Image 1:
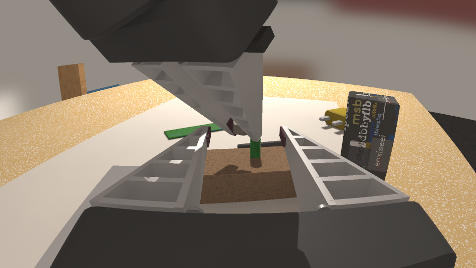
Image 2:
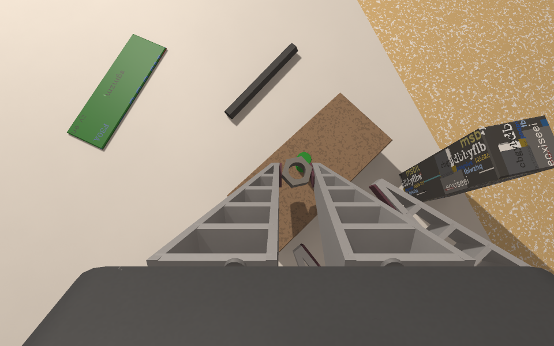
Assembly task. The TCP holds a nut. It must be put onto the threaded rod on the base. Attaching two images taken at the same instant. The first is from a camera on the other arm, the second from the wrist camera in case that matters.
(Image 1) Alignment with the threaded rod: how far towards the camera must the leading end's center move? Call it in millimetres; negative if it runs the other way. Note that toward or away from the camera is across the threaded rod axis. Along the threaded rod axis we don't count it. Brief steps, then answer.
Image 1: leading end at [242, 131], threaded rod at [255, 138]
Image 2: leading end at [295, 173], threaded rod at [304, 159]
Let g be the gap along the axis, d the offset away from image 1's camera, and s the offset to the right in image 1
s ≈ -9.5 mm
In image 1 it looks 4.5 mm out along the axis: 0.93 g + 0.36 d + 0.01 s = 4.5
In image 2 it looks -2.1 mm across the axis (right is positive): -0.77 d + 0.63 s = -2.1
Solving: g = 6.9 mm, d = -5.0 mm
Final answer: -5.0
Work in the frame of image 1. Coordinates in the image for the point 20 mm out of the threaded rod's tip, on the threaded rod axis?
[255, 111]
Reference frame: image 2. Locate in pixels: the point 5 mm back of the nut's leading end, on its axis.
[296, 171]
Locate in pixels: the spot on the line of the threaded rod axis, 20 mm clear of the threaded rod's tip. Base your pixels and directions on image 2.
[307, 146]
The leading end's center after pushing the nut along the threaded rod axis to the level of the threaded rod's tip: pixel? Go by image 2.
[294, 177]
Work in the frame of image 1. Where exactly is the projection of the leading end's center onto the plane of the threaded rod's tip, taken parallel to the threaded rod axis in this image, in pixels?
[242, 141]
